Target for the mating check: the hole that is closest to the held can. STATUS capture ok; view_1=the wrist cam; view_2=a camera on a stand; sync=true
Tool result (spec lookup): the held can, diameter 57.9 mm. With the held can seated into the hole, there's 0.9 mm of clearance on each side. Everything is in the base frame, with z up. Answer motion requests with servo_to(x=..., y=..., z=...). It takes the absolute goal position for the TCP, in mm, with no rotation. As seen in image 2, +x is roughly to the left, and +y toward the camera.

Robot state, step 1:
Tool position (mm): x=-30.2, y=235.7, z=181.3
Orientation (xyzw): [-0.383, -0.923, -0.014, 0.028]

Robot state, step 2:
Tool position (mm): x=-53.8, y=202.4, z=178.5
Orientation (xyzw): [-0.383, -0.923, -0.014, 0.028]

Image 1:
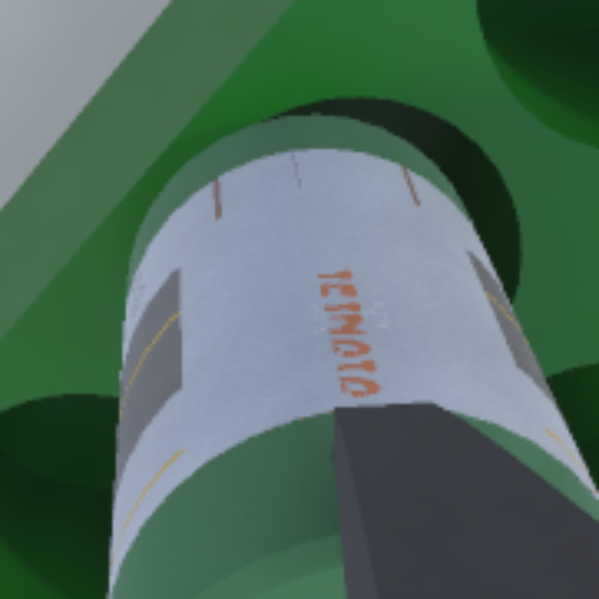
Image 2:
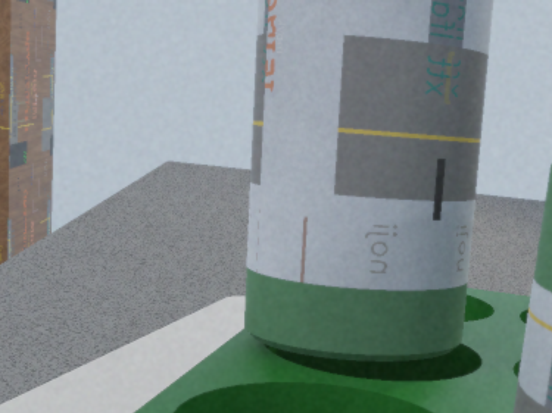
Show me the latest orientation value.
[-0.383, -0.923, -0.014, 0.028]
